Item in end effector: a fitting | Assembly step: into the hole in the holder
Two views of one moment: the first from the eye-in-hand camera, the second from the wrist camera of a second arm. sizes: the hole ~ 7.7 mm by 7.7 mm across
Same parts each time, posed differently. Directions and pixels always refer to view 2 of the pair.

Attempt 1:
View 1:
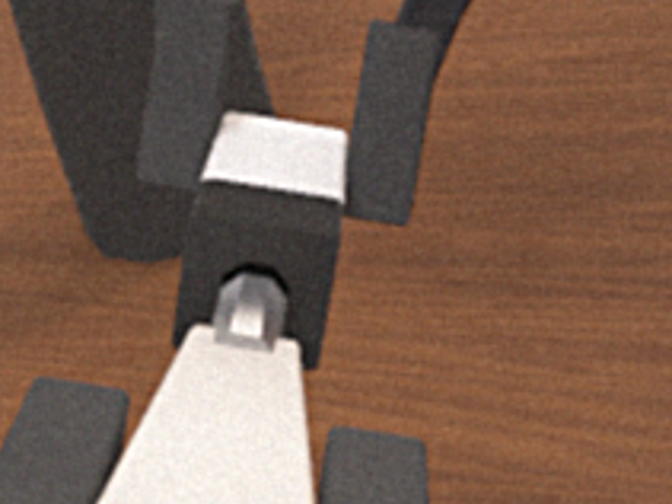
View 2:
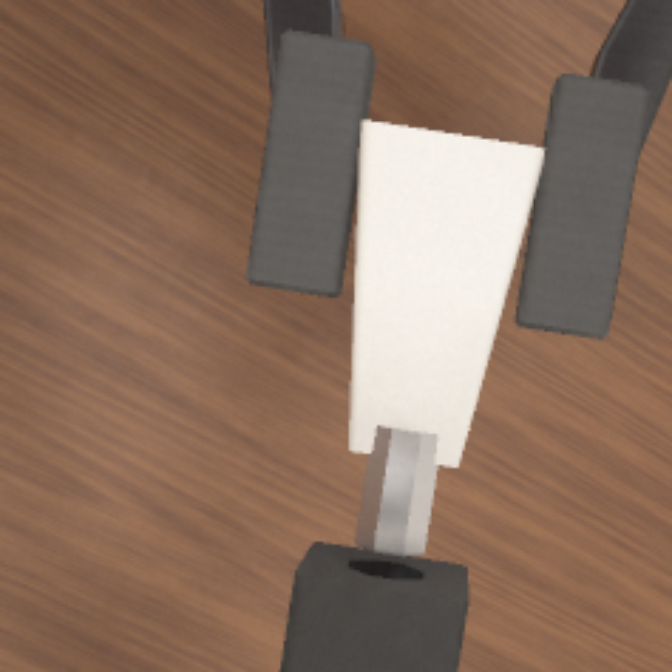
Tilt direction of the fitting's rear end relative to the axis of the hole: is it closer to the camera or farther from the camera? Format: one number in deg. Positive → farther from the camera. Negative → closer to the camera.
0

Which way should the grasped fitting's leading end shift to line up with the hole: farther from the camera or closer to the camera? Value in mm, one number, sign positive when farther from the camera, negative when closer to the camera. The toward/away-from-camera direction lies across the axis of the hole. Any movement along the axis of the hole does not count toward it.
0

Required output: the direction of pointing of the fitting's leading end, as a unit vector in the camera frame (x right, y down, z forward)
[-0.15, 0.99, 0.06]

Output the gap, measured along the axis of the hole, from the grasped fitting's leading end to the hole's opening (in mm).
2 mm

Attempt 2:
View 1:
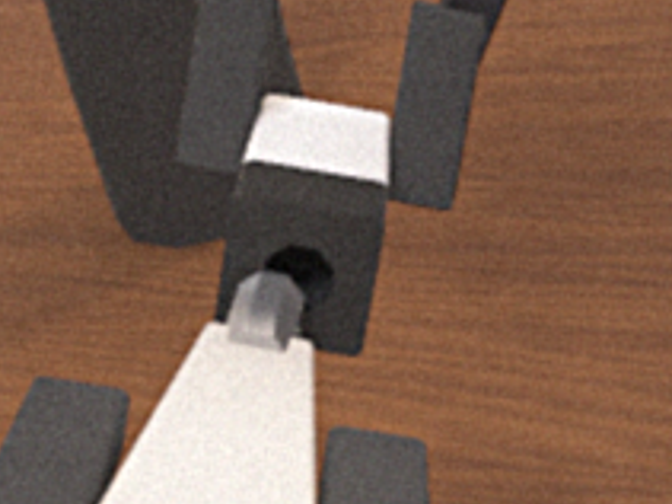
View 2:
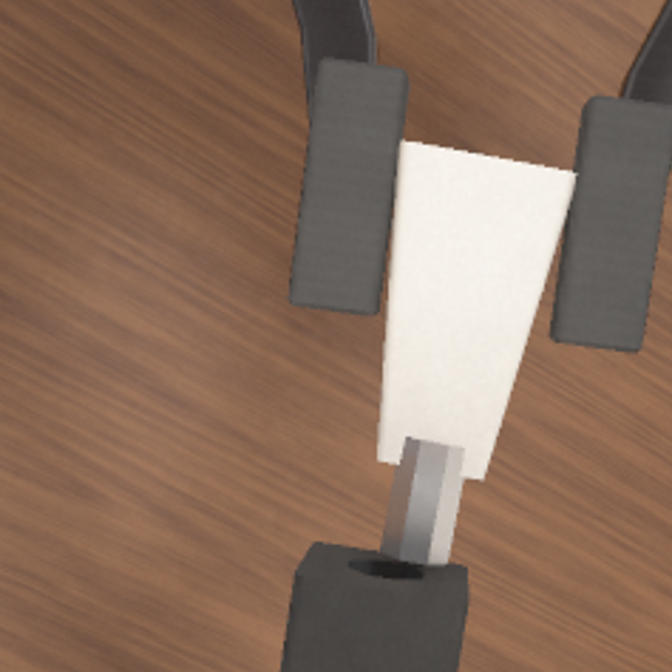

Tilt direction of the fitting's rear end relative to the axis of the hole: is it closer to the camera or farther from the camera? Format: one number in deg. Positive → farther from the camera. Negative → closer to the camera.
1

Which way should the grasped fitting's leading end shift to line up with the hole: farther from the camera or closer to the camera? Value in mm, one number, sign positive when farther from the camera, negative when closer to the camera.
-3

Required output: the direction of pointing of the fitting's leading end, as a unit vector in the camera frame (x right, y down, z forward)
[-0.18, 0.98, 0.04]

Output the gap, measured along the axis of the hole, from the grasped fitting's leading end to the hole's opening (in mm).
1 mm

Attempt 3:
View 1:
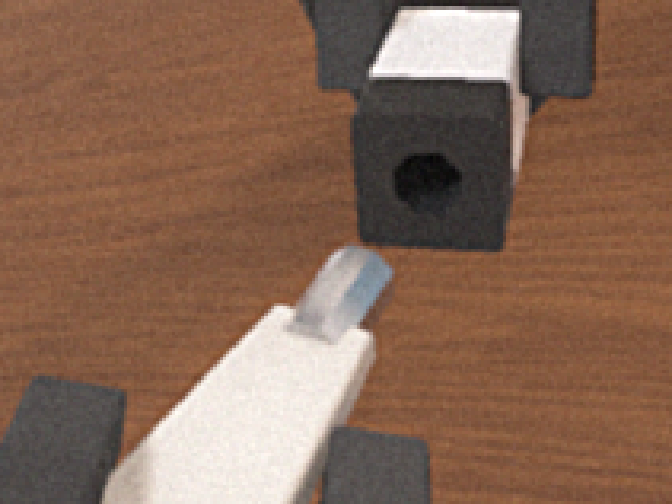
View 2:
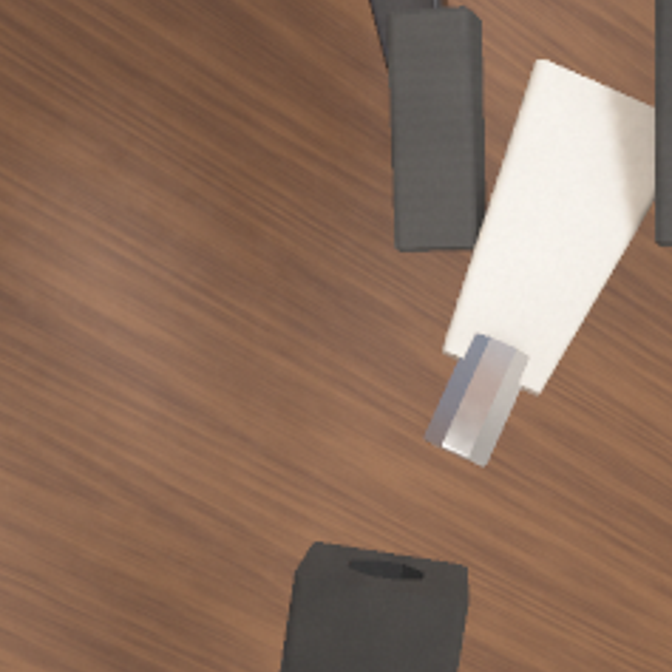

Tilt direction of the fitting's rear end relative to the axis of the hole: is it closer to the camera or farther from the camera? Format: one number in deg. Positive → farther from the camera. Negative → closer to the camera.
8

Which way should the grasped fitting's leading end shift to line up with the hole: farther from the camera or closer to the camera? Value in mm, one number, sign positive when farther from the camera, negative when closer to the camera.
-4

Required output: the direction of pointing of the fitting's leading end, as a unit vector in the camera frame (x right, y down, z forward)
[-0.41, 0.91, -0.08]

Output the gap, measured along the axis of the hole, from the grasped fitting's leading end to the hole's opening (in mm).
12 mm

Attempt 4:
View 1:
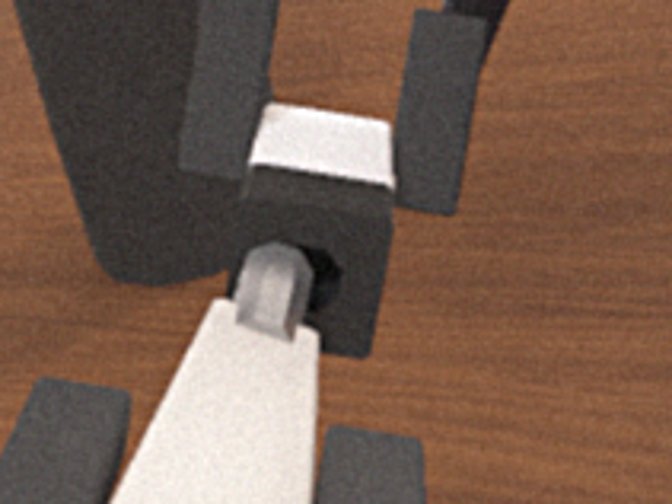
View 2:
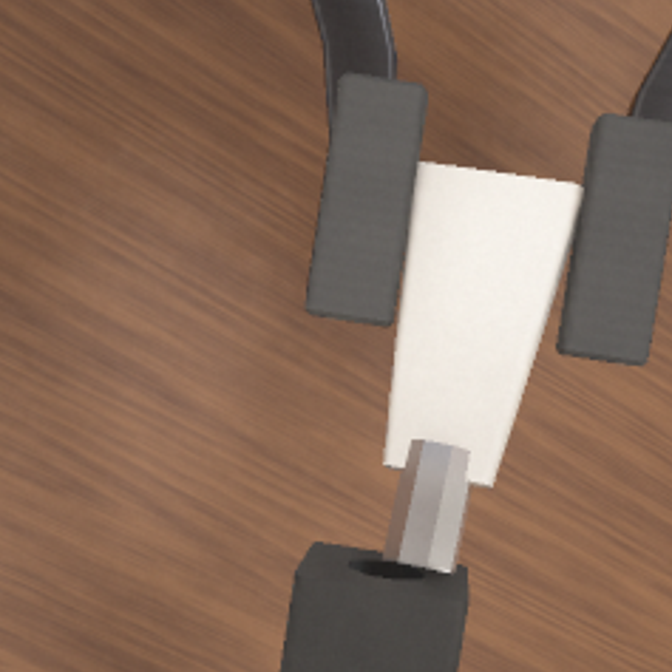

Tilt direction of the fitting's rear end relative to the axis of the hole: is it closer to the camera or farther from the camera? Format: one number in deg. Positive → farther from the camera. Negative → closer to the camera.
14

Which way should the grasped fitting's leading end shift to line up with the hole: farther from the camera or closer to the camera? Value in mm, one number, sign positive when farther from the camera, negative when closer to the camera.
1

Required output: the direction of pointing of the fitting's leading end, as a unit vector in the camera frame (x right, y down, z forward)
[-0.21, 0.96, -0.17]

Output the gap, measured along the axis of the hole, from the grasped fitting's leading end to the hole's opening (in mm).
1 mm

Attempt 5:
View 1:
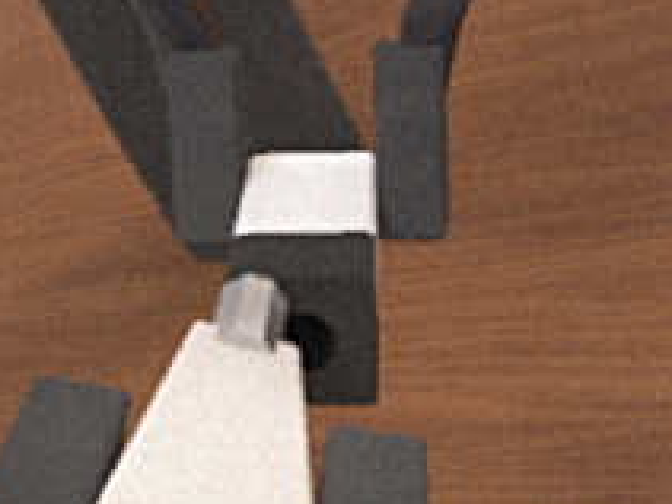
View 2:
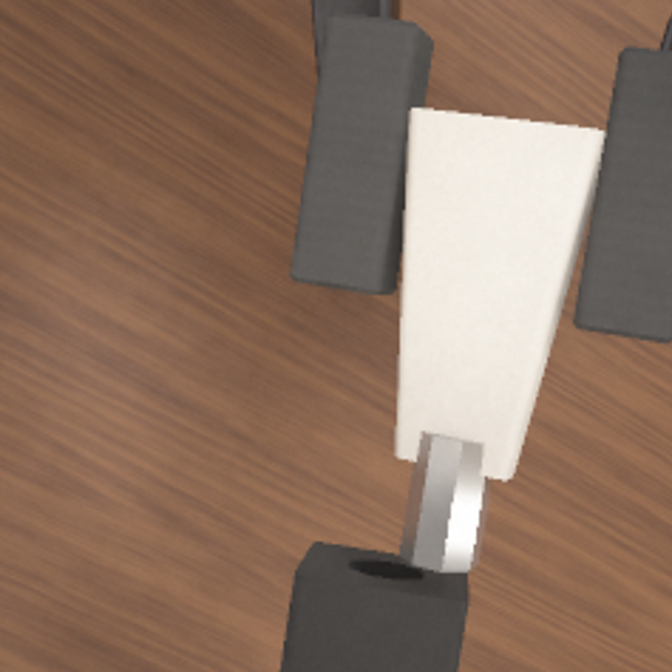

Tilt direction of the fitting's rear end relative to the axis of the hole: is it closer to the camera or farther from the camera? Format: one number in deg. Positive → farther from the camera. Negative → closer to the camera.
-3

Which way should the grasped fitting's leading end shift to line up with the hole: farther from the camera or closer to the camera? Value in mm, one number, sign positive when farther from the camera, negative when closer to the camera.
7

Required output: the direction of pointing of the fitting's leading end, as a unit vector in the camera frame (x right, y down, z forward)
[-0.16, 0.98, 0.11]

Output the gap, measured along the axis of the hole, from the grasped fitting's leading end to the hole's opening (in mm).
3 mm
